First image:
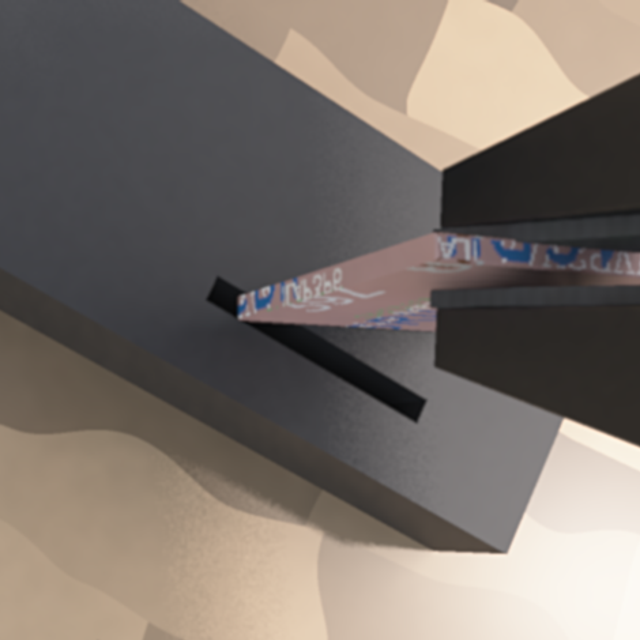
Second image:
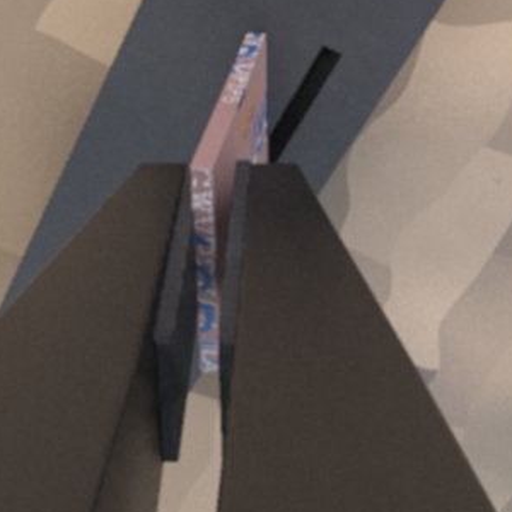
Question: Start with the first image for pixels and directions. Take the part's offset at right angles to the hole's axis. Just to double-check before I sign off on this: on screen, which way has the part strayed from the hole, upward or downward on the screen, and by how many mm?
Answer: Upward, 3 mm
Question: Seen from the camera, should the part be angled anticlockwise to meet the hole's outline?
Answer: No
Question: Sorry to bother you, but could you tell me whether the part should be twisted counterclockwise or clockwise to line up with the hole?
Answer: Clockwise
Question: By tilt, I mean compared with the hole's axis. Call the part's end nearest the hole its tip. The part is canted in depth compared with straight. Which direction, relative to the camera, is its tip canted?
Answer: Toward the camera
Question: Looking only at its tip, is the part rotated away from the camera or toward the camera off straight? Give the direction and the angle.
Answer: Toward the camera, 6°
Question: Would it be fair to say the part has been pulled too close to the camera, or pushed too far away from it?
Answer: pushed
